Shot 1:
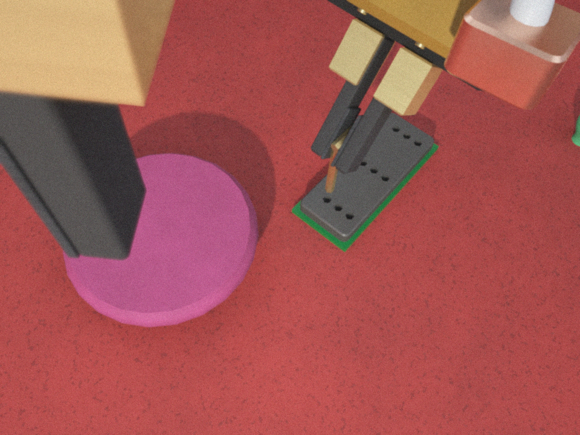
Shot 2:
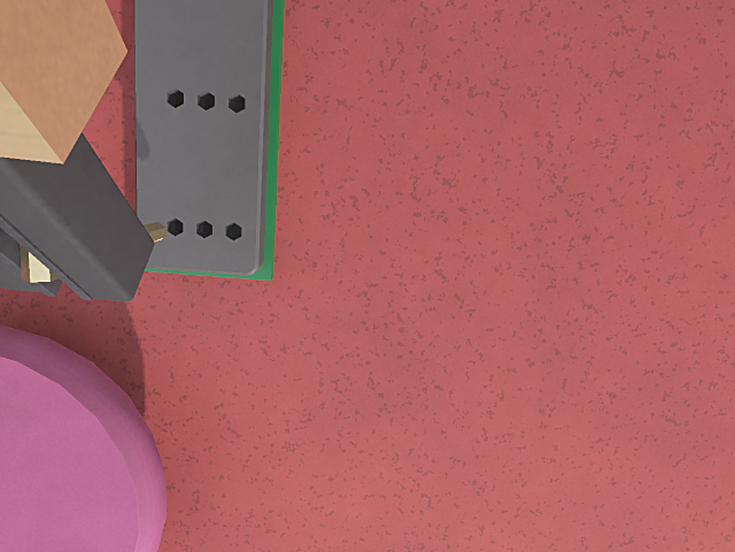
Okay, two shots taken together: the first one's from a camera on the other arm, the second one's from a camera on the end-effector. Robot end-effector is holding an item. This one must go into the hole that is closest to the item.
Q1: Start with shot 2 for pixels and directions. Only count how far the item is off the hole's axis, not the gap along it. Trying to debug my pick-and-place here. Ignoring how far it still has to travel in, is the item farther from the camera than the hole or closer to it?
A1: Closer

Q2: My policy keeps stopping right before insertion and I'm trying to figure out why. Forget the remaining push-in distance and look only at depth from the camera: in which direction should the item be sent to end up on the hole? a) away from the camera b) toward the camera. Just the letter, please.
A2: a

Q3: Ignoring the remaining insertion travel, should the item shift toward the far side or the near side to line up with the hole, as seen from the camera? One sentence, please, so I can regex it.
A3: It should shift toward the far side.

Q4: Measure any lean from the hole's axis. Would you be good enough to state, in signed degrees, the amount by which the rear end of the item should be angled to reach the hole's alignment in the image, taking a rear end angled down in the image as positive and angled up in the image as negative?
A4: -3°

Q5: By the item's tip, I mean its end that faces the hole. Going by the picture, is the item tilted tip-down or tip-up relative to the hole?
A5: tip-up

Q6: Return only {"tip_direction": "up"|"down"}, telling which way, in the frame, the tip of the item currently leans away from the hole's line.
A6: {"tip_direction": "up"}
